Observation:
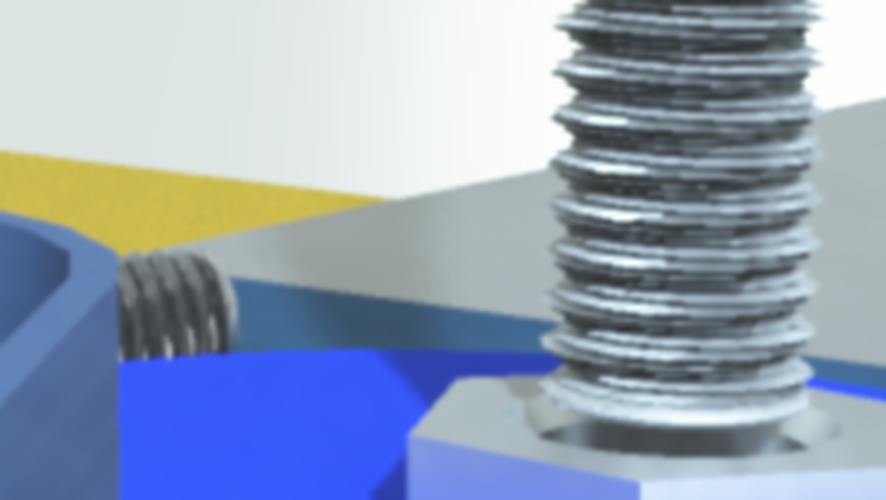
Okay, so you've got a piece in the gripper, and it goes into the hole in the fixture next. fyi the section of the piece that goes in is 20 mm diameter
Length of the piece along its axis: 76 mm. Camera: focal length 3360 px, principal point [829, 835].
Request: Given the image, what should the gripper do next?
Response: It's lined up and straight, so push it straight in.
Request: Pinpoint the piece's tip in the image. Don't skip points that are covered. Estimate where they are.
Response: [675, 402]
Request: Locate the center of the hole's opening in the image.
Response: [674, 420]
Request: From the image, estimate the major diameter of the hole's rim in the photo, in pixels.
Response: 280
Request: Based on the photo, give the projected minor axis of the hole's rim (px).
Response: 58
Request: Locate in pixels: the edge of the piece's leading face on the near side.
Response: [674, 428]
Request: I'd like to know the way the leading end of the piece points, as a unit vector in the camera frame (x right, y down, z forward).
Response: [-0.05, 0.94, 0.32]
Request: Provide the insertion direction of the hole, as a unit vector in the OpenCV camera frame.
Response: [-0.05, 0.94, 0.32]
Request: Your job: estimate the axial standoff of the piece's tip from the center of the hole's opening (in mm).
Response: 1.4
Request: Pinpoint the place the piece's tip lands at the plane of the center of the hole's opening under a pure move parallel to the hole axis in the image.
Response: [675, 420]
